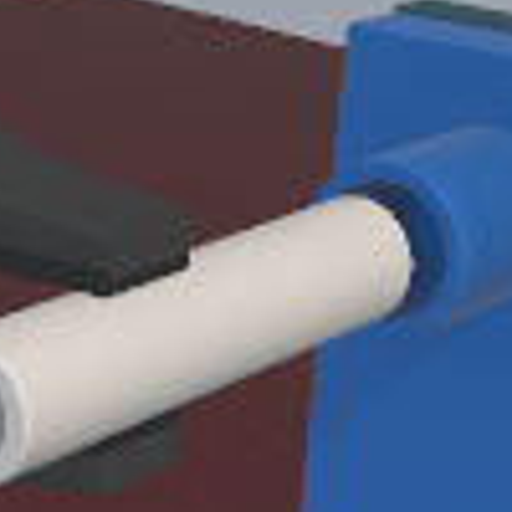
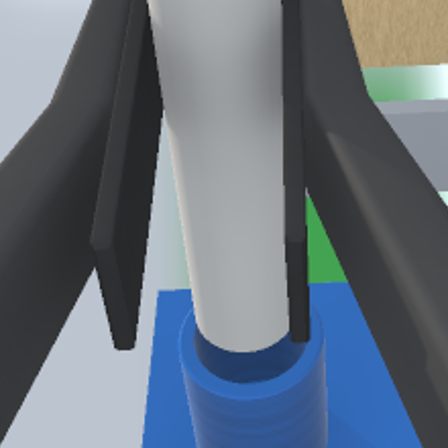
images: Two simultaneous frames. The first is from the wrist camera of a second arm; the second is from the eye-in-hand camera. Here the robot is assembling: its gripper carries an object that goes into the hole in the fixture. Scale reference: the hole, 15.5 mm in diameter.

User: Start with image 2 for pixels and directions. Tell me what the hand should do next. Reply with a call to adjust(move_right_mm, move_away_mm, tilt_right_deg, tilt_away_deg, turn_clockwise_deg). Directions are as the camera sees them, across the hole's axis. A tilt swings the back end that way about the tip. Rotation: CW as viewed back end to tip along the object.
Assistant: adjust(0.3, 0.0, -1, 0, 0)
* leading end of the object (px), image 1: [355, 259]
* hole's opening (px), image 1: [381, 252]
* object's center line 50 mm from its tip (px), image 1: [88, 365]
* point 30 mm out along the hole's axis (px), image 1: [235, 307]
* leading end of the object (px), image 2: [246, 309]
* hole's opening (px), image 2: [251, 334]
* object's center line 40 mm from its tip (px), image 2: [223, 76]
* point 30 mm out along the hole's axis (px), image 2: [233, 178]
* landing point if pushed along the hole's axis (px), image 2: [249, 335]
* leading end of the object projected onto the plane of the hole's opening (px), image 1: [380, 249]
